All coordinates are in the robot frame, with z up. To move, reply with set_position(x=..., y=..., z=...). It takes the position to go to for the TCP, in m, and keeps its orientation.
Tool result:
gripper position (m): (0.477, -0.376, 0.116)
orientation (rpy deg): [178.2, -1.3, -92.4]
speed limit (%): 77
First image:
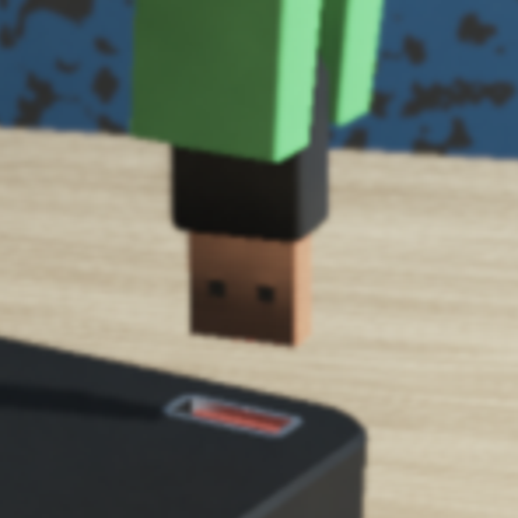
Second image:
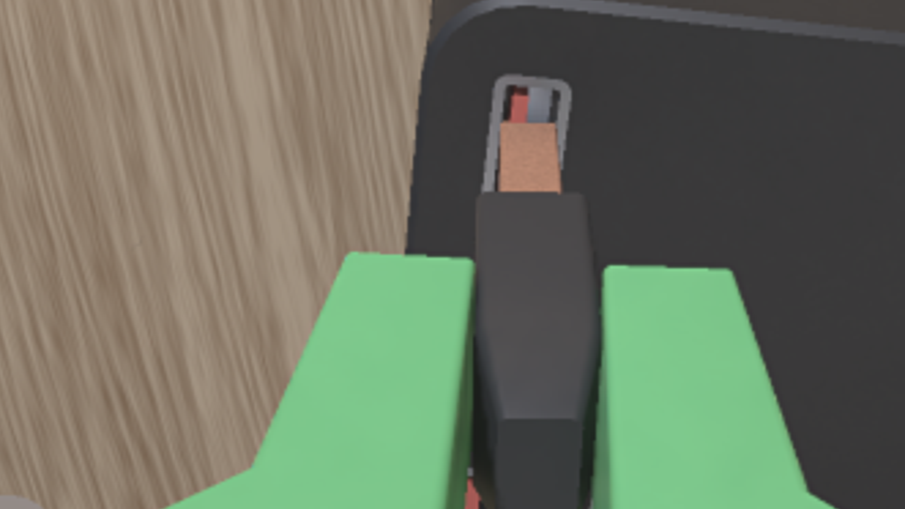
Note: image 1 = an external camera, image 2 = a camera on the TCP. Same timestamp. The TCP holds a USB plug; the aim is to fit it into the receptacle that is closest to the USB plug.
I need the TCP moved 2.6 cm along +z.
set_position(x=0.477, y=-0.376, z=0.142)
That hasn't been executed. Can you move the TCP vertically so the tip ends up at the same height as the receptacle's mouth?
set_position(x=0.477, y=-0.376, z=0.107)
